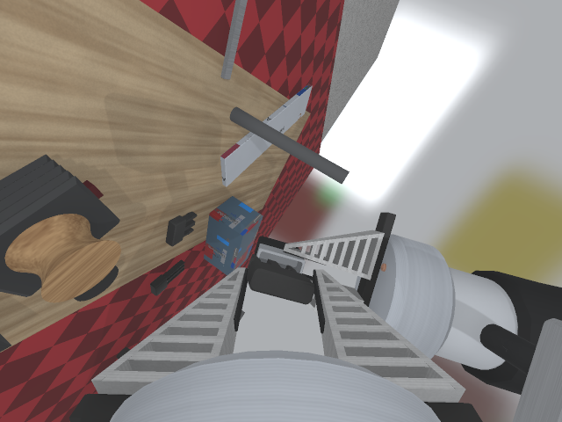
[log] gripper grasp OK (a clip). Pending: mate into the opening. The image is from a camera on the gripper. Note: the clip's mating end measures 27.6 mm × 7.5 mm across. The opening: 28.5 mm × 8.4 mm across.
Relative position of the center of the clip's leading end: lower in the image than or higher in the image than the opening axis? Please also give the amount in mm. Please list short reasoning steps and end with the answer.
Leading end at (269, 266), opening at (280, 263)
Gap along the axis ≈ 15.0 mm
Pushed straight in, it lands at (269, 259)
Its miss has a component of 3.5 px toward the top of the picture
Scale that way ≈ 1.53 px/mm
Offset = 3.5 / 1.53 = 2.3 mm
Final answer: 2.3 mm higher
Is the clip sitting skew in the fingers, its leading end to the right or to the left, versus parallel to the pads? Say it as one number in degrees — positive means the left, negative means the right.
15
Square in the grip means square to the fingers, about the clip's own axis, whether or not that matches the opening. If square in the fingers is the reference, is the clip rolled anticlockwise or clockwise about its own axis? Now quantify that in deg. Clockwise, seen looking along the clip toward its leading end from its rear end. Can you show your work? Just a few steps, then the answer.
Across its leading end, its midline runs from (267, 272) to (272, 260)
Square in the fingers, that would run from (269, 272) to (270, 259)
So it's rolled about 20° clockwise
Final answer: 20° clockwise
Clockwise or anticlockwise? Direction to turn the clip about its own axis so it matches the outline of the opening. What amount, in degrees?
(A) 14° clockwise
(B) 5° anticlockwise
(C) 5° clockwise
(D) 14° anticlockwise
B
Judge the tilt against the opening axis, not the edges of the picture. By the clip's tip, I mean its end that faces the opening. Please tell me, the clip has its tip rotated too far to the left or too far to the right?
Too far to the left.
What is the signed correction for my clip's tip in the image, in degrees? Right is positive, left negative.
11°
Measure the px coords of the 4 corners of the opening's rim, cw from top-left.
(261, 250), (303, 262), (299, 274), (257, 263)
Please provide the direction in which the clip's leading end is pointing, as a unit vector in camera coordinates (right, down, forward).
[-0.26, -0.10, 0.96]
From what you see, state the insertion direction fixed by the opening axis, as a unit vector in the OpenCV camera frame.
[-0.07, -0.04, 1.00]
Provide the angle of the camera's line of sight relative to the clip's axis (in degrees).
22
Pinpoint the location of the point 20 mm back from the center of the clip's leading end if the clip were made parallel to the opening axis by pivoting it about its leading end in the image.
(270, 277)
